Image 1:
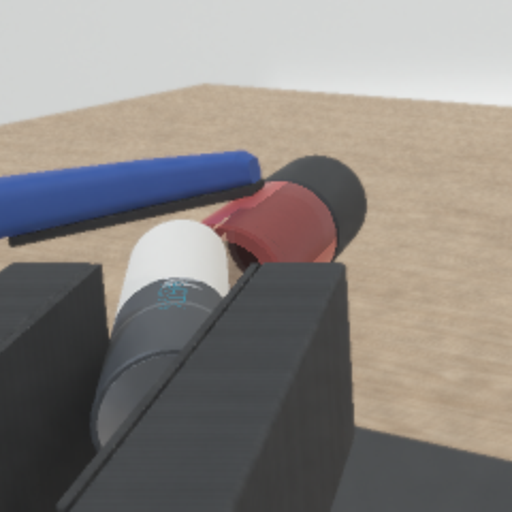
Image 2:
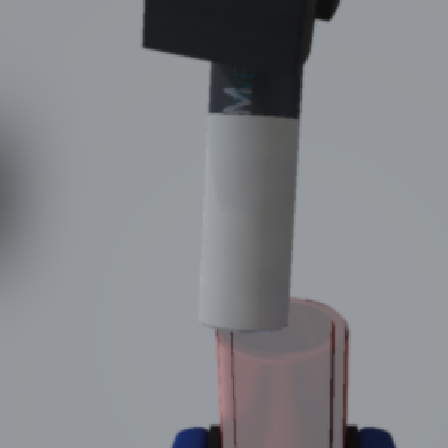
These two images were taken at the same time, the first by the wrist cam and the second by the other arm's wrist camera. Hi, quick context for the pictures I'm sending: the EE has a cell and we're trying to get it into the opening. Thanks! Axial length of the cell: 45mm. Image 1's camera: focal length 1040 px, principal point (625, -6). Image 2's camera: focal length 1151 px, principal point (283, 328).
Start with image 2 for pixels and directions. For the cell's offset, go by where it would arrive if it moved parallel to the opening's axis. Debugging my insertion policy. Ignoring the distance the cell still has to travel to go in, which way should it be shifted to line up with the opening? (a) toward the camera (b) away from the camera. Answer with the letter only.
b
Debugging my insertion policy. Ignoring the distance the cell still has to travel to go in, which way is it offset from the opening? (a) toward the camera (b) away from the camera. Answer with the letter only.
a
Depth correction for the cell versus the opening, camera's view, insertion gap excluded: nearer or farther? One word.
farther
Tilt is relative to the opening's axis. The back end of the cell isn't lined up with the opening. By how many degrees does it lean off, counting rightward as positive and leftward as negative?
+4°
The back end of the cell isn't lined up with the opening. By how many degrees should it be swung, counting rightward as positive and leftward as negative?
-4°
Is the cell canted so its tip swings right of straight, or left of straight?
Left
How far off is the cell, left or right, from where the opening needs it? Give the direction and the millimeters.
4.7 mm left
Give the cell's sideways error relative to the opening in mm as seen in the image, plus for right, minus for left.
-4.7 mm
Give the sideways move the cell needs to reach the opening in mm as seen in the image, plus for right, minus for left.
+4.7 mm
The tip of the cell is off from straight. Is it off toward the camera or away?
toward
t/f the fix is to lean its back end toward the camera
true
